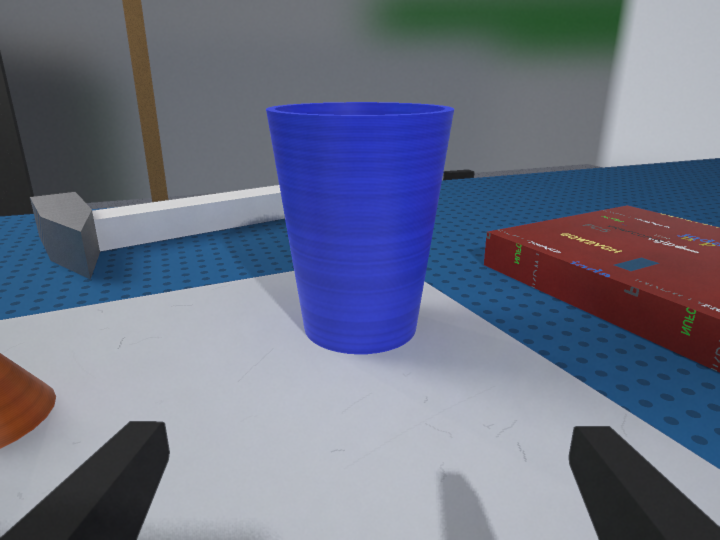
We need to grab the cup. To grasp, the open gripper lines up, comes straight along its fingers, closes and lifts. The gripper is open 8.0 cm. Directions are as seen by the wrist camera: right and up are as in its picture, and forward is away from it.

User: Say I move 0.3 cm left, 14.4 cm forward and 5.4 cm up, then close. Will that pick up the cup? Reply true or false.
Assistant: true

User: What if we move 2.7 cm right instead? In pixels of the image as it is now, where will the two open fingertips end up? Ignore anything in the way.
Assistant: (301, 437) and (706, 442)
